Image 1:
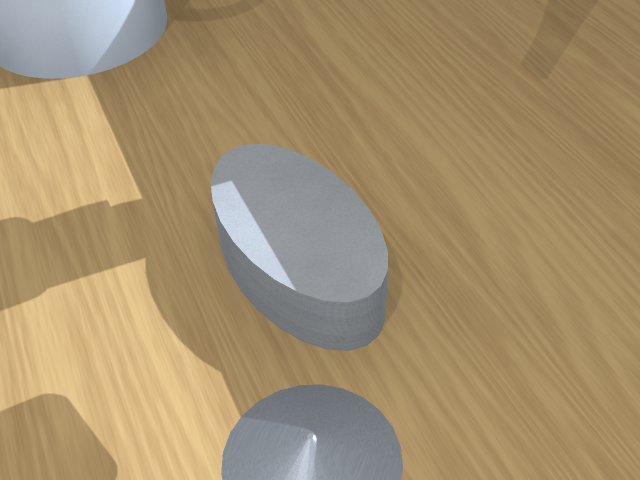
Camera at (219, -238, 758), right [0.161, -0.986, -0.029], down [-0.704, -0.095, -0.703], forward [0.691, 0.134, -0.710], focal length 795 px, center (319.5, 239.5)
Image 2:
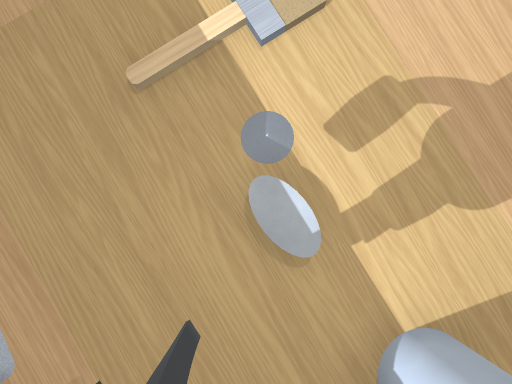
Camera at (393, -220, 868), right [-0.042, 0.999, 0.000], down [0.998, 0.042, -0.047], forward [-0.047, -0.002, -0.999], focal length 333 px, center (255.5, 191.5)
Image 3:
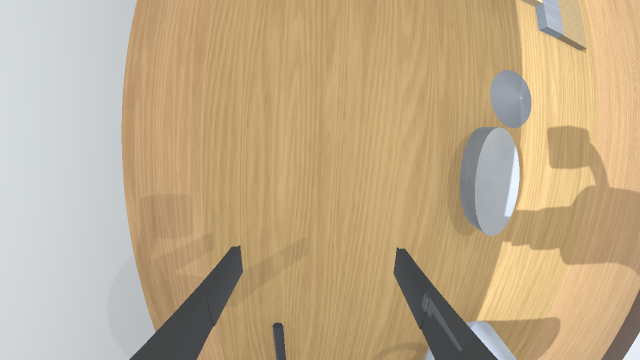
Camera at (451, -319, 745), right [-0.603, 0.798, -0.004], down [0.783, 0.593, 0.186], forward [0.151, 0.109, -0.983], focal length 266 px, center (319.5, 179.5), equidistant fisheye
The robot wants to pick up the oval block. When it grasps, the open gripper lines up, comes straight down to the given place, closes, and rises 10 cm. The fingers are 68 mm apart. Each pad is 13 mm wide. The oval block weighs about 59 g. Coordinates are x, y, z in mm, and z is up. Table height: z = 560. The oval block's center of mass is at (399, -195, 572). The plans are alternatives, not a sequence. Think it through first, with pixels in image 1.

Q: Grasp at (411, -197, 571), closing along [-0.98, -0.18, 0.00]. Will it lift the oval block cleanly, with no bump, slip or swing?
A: Open fingertips: (308, 154) and (309, 292)
Their height above the table: 11 mm
Way in: a finger hits the oval block at (285, 268).
Answer: No.

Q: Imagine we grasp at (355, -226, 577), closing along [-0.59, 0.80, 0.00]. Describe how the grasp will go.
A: Open fingertips: (263, 394) and (473, 302)
Their height above the table: 17 mm
Way in: clear.
Between the pads: nothing. They close 5 mm to the side of it.
Answer: The fingers miss it, and close on air.
